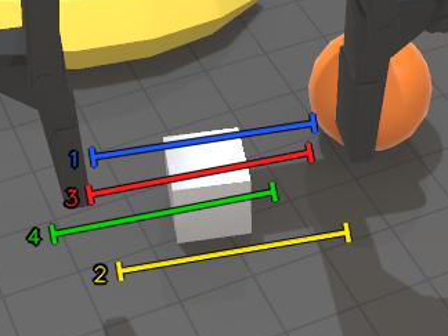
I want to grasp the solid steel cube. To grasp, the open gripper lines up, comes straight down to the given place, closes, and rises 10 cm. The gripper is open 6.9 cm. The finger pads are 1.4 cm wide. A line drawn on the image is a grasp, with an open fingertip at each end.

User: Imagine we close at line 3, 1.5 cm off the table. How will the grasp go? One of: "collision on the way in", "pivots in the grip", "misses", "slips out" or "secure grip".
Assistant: secure grip
